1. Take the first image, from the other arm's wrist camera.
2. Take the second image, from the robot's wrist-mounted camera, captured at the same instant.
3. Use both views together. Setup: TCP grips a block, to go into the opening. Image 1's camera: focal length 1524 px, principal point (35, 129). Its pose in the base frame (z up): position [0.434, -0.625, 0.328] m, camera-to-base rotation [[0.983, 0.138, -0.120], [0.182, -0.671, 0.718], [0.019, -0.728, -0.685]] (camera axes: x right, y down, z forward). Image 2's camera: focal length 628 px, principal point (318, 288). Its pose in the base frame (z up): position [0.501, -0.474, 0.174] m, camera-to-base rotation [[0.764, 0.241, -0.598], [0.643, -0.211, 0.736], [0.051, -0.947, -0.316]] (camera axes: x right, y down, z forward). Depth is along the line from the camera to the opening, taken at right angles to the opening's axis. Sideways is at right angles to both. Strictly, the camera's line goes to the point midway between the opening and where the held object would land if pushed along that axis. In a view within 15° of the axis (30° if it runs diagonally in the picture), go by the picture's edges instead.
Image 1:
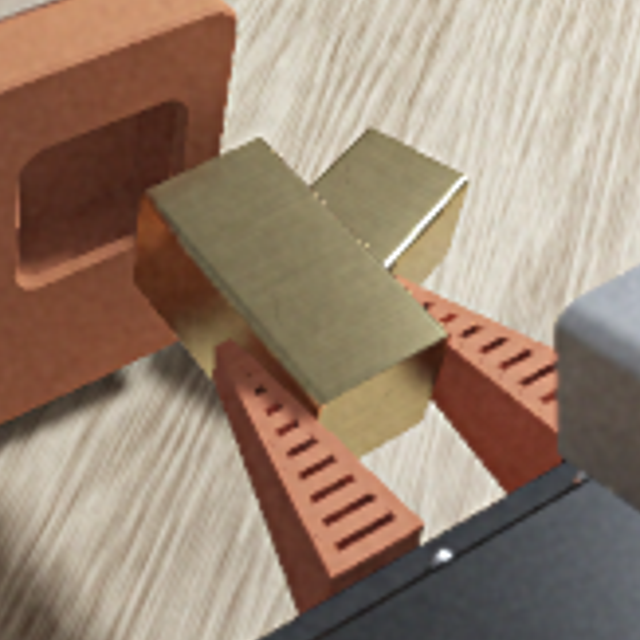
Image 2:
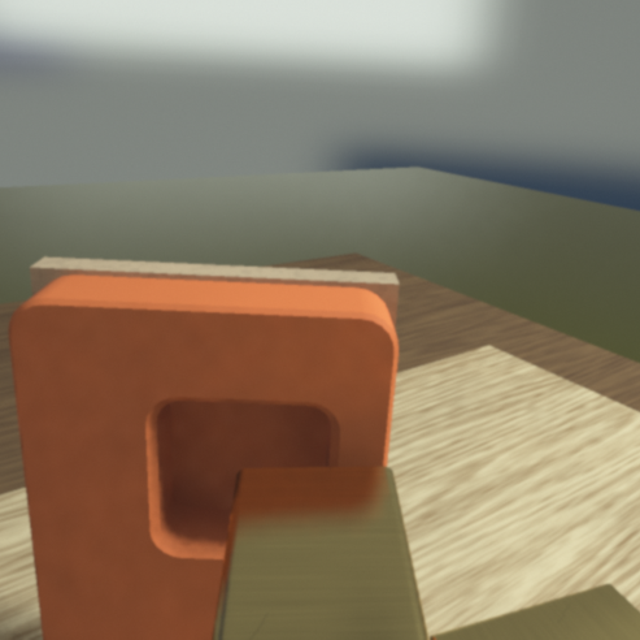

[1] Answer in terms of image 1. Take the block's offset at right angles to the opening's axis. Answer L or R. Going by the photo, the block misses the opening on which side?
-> R

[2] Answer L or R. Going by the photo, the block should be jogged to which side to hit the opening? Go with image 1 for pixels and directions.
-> L

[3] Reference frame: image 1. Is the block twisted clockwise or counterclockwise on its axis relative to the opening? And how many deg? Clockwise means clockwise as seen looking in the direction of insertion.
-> 2.9° counterclockwise

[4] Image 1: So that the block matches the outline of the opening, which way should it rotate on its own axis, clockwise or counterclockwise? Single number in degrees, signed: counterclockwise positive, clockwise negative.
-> -2.9

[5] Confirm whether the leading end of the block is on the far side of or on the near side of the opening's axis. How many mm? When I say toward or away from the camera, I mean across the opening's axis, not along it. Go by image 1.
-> 10.1 mm to the far side

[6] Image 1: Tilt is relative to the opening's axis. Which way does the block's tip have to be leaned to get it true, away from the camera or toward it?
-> Away
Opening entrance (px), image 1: (101, 196)
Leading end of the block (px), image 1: (197, 211)
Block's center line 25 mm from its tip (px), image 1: (264, 288)
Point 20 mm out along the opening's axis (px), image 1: (149, 254)
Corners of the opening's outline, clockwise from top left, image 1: (24, 163), (183, 100), (168, 226), (22, 288)
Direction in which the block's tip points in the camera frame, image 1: [-0.52, -0.63, 0.58]
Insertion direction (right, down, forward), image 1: [-0.50, -0.60, 0.62]
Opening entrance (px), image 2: (242, 483)
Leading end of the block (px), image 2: (315, 529)
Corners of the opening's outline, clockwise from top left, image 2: (153, 403), (333, 410), (323, 556), (159, 550)
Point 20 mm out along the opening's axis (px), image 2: (232, 542)
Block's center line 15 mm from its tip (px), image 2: (316, 584)
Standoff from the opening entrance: 13.3 mm
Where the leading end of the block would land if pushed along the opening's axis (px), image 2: (315, 491)
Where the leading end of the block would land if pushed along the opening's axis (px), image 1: (164, 175)

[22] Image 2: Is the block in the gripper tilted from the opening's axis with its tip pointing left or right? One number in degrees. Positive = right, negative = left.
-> -1.1
